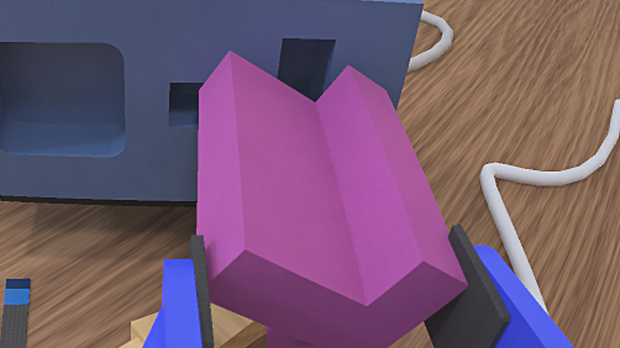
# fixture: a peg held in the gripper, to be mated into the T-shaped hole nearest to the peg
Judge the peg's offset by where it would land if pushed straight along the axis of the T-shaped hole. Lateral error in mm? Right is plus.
7.5 mm
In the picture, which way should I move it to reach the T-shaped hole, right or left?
left
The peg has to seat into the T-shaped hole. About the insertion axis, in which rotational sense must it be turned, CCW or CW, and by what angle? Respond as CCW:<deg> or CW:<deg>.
CCW:30
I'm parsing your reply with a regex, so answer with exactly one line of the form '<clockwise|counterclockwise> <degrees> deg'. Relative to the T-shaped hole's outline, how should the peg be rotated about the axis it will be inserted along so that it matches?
counterclockwise 30 deg
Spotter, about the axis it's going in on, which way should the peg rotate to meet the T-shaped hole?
Counterclockwise
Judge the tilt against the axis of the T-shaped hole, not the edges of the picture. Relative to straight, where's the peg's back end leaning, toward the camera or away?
It's leaning toward the camera.
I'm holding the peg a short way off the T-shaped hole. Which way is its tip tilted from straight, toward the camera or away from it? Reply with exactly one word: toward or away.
away
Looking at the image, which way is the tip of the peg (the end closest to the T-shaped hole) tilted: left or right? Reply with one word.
right
